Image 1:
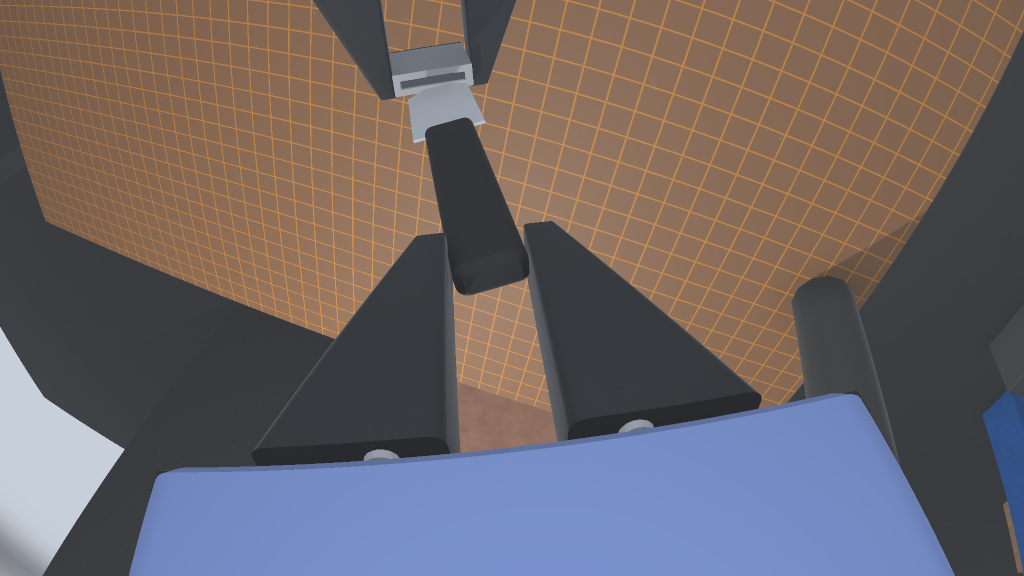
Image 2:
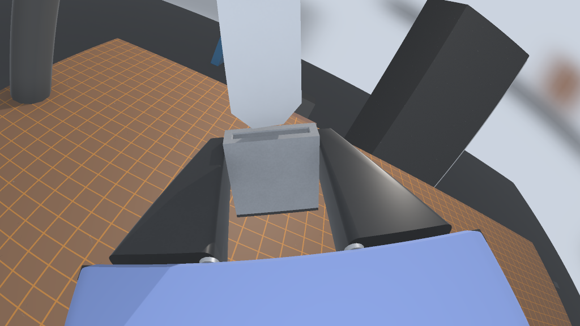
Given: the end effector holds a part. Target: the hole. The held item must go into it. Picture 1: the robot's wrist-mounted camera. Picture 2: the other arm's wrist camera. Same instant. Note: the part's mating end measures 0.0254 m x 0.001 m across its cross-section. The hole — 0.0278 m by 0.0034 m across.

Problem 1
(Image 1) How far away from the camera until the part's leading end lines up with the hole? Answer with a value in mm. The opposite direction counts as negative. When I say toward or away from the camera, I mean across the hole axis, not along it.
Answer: -3

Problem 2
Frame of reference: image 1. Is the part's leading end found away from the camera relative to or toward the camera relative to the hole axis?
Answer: away

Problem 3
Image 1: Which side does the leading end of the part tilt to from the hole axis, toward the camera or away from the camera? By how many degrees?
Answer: 4° away

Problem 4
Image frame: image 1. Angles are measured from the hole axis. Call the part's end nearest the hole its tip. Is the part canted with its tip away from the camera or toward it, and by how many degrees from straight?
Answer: Tip away from the camera, 4°

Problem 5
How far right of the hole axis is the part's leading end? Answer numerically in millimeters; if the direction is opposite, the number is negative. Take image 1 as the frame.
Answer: 0

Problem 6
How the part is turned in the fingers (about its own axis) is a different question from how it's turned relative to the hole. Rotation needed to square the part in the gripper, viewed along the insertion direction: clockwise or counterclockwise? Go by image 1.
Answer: Clockwise

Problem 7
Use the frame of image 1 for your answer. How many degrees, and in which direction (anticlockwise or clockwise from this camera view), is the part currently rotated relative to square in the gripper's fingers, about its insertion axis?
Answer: 8°, anticlockwise

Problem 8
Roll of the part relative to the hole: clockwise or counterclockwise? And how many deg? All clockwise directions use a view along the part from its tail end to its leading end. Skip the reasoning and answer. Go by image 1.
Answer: 7° counterclockwise

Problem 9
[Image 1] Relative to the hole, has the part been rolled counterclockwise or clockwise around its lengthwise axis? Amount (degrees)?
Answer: 7° counterclockwise

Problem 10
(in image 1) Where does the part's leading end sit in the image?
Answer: [436, 87]

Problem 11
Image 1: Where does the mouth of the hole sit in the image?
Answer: [433, 80]

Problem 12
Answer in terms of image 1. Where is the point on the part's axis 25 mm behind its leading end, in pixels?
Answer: [441, 104]

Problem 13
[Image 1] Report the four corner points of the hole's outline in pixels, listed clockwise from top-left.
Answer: [400, 81], [464, 71], [465, 79], [401, 89]

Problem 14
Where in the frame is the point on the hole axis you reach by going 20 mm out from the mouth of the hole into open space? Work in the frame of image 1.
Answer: [437, 96]

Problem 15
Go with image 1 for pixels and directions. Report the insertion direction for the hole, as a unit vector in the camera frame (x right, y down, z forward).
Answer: [-0.21, -0.64, 0.73]

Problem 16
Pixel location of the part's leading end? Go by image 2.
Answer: [268, 126]

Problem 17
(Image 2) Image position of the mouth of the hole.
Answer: [270, 132]

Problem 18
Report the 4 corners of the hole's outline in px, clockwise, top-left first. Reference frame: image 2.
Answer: [233, 133], [307, 127], [309, 132], [232, 138]

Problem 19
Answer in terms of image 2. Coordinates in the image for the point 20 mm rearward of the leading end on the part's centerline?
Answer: [264, 76]

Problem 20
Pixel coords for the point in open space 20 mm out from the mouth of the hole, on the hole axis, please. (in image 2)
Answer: [266, 81]

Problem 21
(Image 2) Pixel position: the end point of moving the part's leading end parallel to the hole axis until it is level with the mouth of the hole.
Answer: [268, 129]

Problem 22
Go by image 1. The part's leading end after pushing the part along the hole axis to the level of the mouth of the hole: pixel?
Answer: [435, 86]

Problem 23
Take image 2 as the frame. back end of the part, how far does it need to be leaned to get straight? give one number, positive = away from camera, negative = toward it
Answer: +4°
